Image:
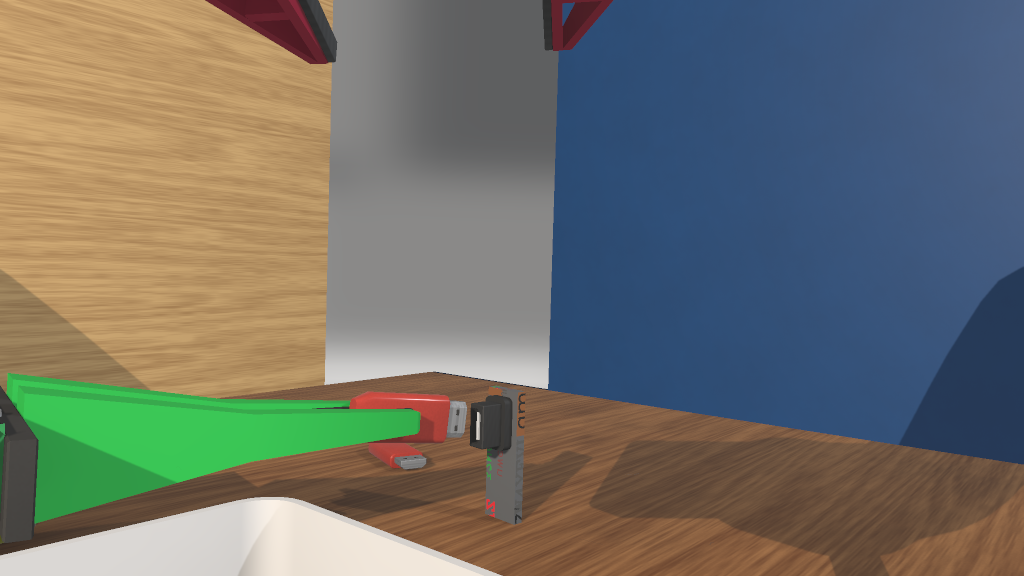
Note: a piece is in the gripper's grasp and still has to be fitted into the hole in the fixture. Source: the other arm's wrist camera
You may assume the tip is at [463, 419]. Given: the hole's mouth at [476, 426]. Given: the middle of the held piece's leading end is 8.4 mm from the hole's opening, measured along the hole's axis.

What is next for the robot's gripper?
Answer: Swing the piece's tail end 8 degrees down in the image and 6 degrees toward the camera, pivoting on its tip. Move the piece 0.3 cm down in the image and 0.3 cm away from the camera. Then slide it straight in.
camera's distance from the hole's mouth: 31.8 cm
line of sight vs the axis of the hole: 50 degrees
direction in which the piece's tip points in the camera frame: [0.81, 0.12, 0.58]
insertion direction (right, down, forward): [0.73, 0.00, 0.69]
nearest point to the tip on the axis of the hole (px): [460, 428]
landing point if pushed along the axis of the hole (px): [479, 417]
